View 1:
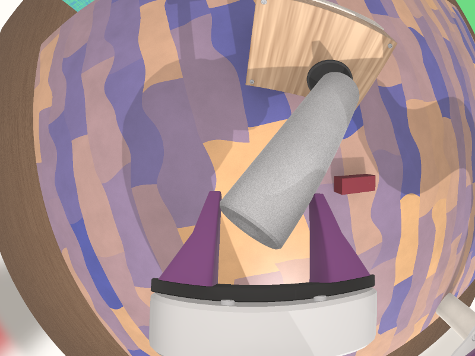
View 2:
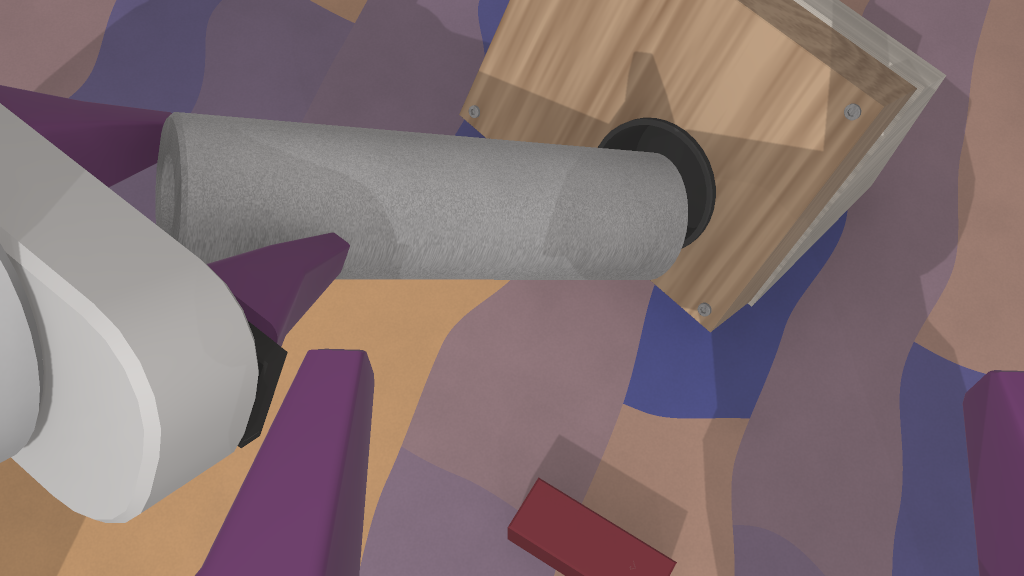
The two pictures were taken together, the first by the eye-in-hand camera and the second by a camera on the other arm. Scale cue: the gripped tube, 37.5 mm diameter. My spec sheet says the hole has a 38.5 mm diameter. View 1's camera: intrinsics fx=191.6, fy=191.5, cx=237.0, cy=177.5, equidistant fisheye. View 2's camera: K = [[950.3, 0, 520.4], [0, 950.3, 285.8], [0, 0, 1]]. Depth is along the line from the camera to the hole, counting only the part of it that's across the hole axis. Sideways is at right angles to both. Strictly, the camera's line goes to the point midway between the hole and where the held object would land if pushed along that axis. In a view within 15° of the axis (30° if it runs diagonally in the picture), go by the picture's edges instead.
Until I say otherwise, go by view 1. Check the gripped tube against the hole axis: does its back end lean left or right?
Left
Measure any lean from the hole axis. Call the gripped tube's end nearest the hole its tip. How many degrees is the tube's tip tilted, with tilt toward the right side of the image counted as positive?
24°
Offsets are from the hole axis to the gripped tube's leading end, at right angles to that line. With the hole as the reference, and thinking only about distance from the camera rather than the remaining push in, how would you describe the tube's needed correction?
Closer to the camera
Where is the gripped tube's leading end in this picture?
(338, 91)
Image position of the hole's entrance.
(330, 81)
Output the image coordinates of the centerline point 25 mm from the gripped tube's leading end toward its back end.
(330, 106)
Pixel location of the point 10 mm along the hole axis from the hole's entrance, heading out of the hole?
(332, 88)
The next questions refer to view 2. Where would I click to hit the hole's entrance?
(648, 188)
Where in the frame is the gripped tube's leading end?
(647, 216)
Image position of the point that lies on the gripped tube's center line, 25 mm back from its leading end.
(575, 213)
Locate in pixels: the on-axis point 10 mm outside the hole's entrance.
(631, 196)
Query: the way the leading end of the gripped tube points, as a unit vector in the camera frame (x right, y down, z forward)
[0.87, 0.00, 0.49]
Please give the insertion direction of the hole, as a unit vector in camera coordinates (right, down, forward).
[0.59, -0.31, 0.75]
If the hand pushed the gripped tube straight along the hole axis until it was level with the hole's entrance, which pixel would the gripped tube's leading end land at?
(661, 209)
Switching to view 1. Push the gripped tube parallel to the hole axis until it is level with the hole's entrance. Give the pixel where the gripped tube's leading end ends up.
(336, 85)
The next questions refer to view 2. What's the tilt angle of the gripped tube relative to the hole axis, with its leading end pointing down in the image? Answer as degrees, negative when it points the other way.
23
